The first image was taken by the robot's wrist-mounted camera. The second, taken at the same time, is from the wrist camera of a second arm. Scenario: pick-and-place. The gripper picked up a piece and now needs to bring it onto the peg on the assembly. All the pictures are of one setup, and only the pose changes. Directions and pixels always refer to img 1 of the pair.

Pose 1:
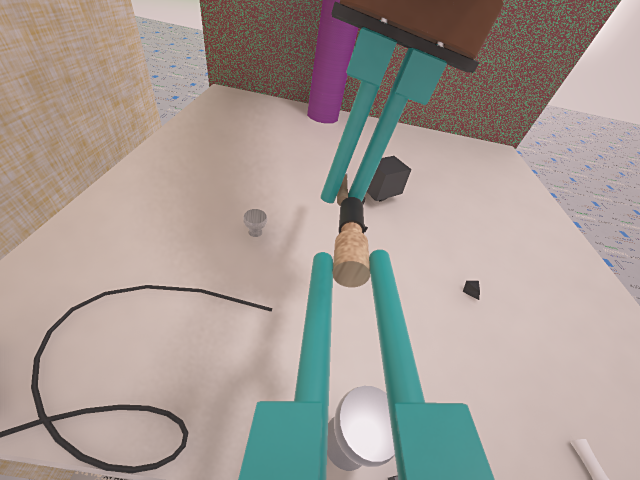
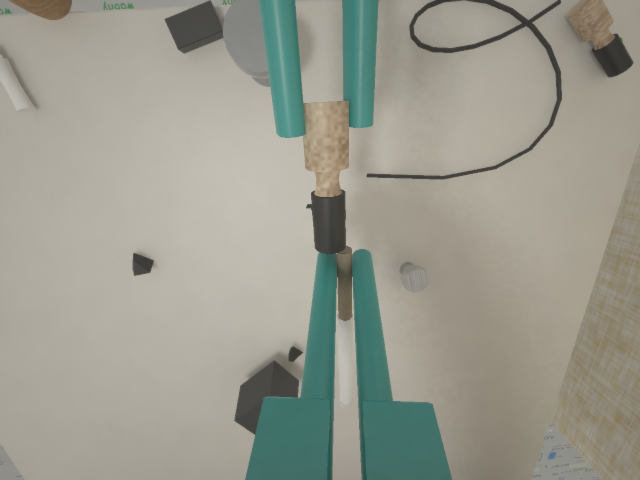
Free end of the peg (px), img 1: (342, 201)

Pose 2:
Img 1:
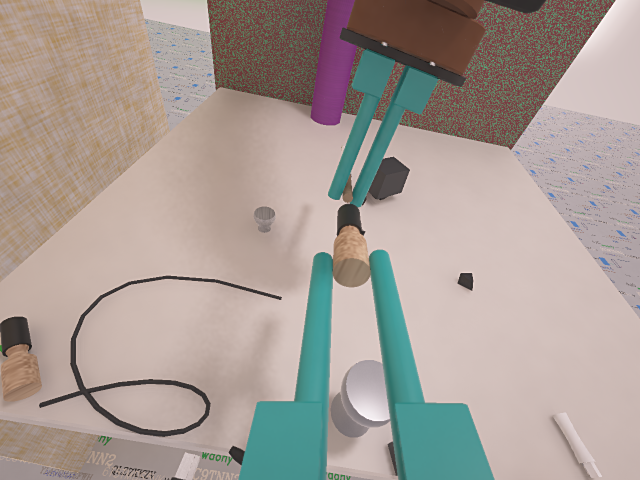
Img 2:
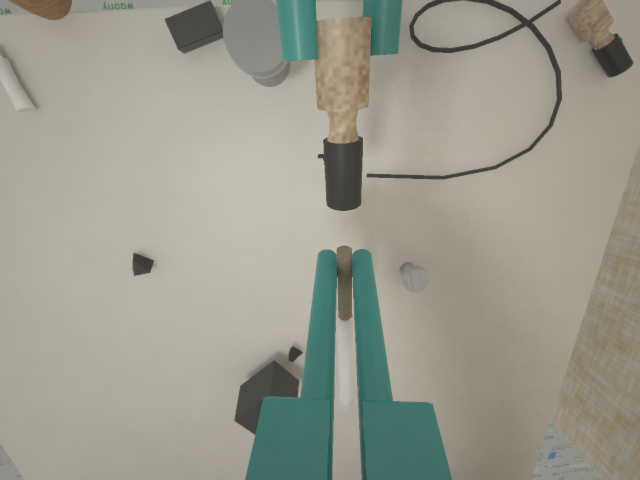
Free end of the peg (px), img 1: (347, 198)

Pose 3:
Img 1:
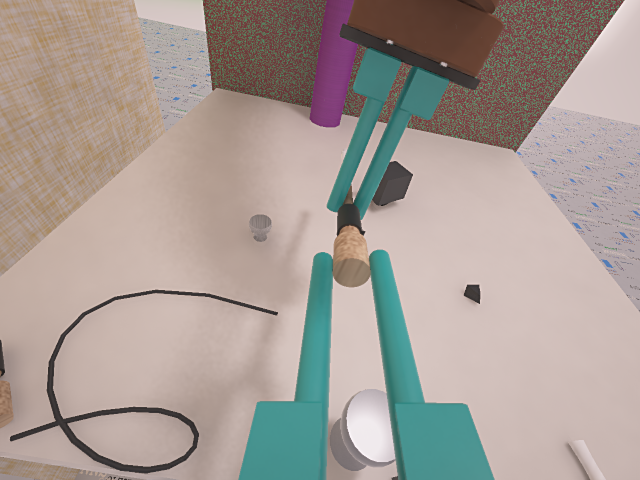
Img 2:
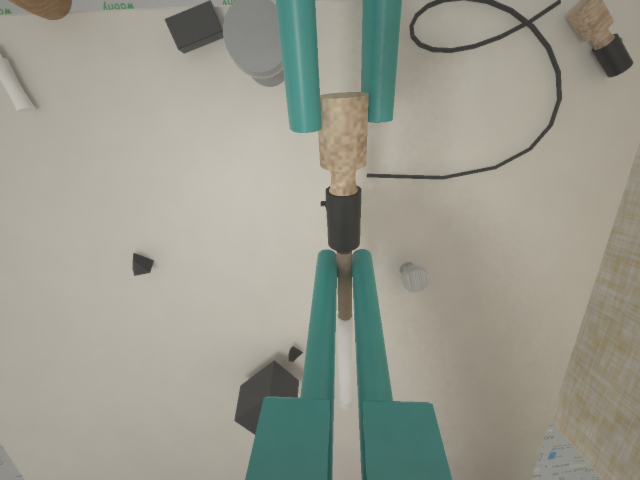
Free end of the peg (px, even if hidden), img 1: (348, 210)

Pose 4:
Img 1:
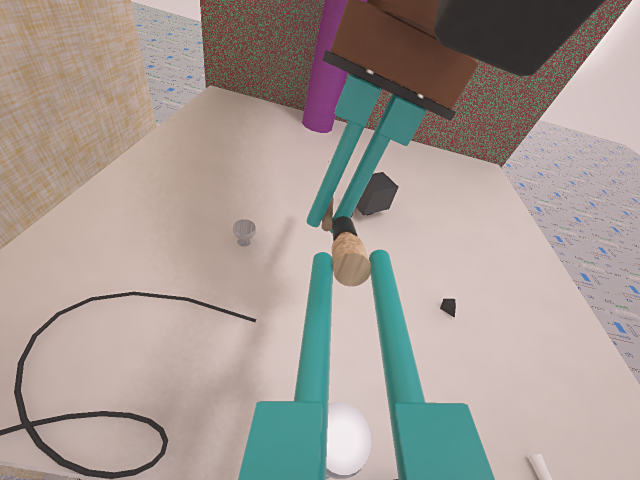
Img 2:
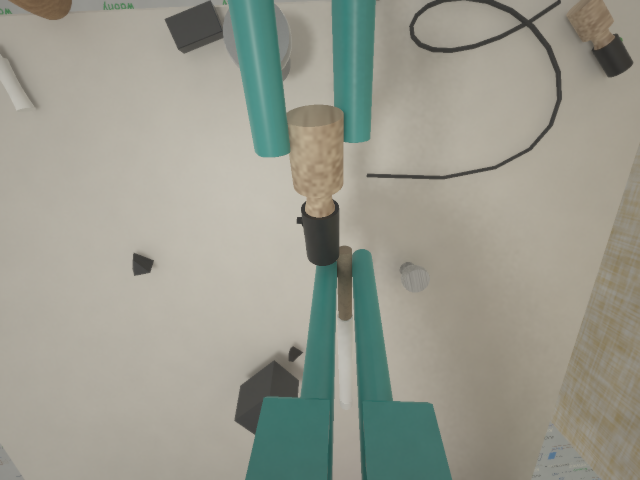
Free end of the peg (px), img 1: (326, 226)

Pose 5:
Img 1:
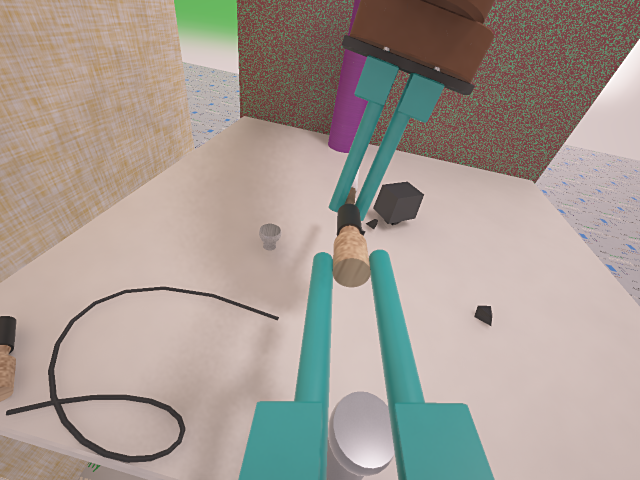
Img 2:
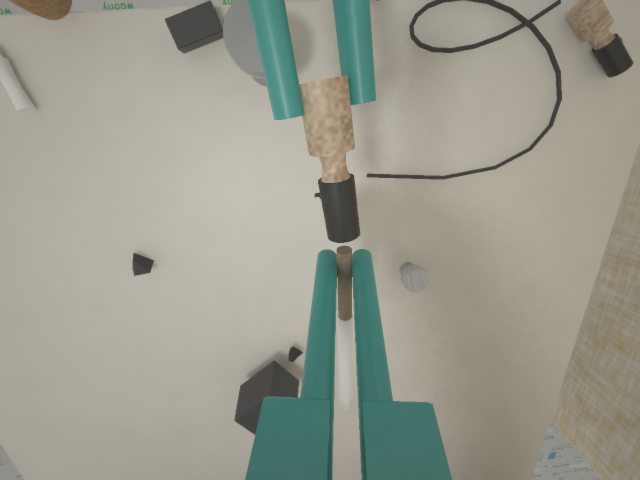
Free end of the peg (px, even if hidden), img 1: (348, 210)
